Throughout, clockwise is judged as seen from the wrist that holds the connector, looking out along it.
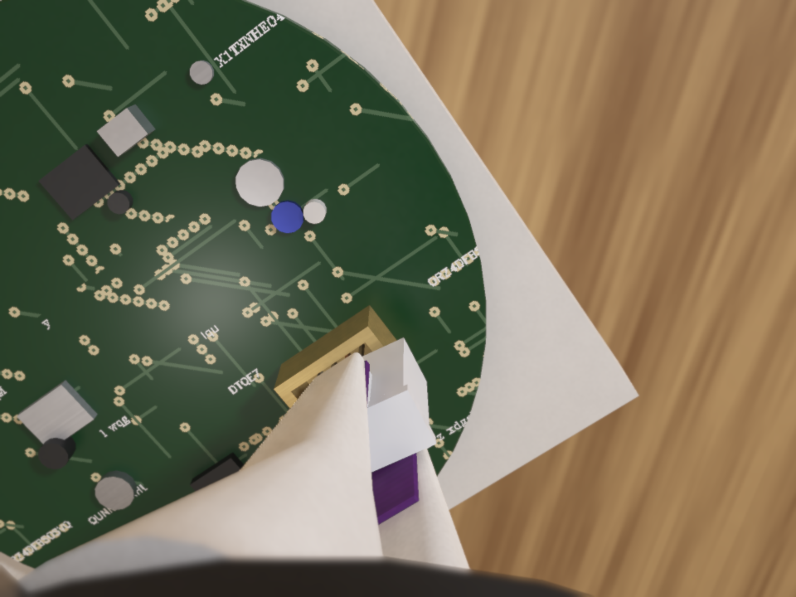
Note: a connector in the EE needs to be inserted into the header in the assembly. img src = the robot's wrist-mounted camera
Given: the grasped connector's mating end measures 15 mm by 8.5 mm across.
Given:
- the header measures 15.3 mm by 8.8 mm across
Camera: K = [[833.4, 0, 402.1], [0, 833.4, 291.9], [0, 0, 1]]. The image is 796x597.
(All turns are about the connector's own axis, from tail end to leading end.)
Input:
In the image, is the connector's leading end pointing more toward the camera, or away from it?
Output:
away
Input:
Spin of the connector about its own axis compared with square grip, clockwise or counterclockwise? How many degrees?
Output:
8° clockwise
